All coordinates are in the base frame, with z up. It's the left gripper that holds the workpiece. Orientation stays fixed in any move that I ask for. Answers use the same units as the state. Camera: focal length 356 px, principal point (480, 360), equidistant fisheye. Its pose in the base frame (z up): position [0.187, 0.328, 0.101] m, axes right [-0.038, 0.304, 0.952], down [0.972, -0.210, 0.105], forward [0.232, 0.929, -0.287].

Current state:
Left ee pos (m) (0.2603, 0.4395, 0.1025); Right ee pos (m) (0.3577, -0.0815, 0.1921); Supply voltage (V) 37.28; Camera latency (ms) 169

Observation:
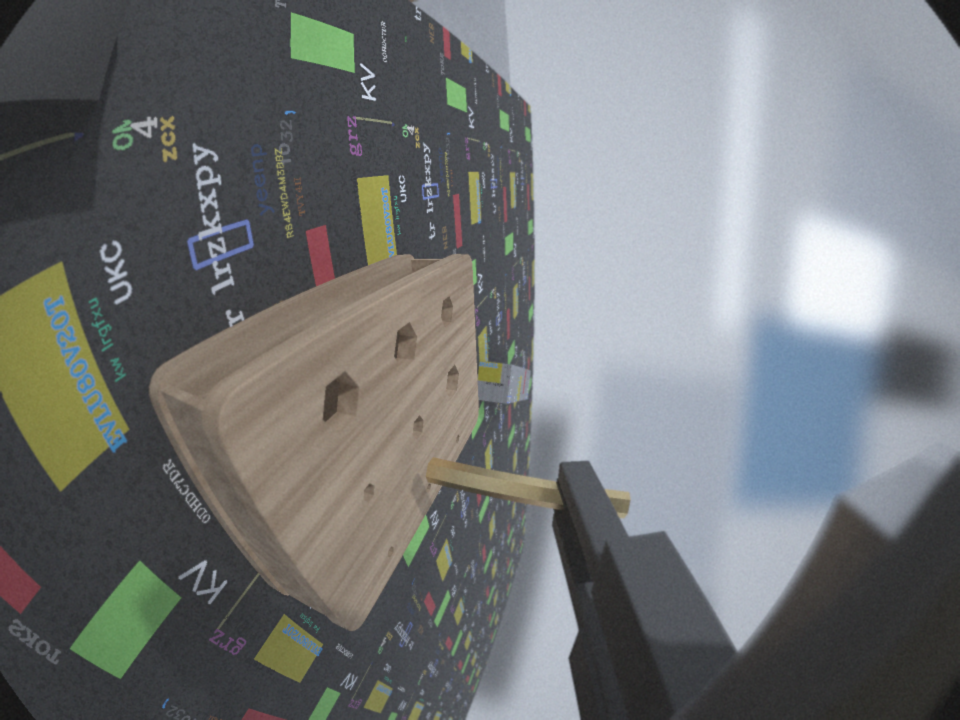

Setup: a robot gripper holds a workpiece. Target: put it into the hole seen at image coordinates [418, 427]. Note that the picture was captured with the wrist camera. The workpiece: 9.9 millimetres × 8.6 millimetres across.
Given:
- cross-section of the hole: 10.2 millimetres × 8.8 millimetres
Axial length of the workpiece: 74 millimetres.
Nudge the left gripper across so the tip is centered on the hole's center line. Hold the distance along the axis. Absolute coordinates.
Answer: (0.2487, 0.4496, 0.1025)
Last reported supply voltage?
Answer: 37.28 V
